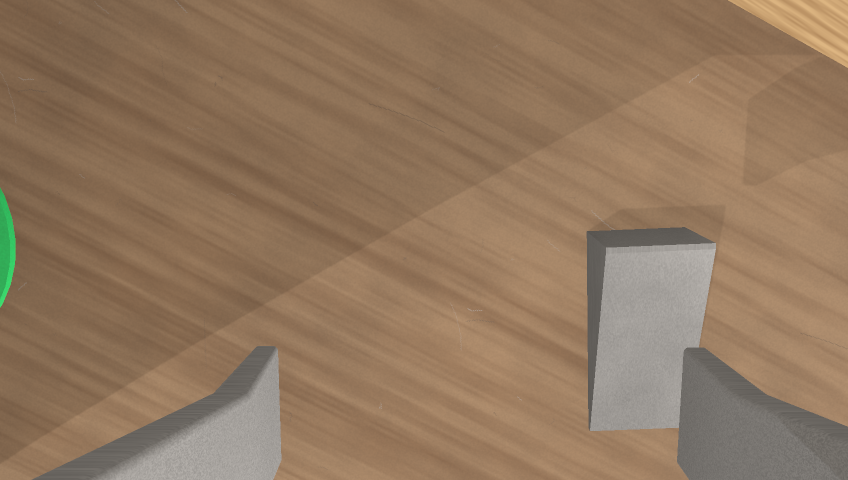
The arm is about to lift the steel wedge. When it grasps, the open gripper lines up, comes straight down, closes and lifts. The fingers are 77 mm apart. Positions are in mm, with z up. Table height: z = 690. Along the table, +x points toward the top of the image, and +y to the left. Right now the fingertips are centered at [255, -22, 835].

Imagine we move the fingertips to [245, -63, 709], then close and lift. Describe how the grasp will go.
A finger hits the steel wedge on the way in.

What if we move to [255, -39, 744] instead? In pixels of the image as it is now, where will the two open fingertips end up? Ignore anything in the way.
[390, 292] and [644, 293]

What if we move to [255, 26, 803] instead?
[98, 352] and [429, 353]

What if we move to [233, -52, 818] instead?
[434, 473] and [788, 474]

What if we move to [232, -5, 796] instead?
[244, 437] and [558, 438]
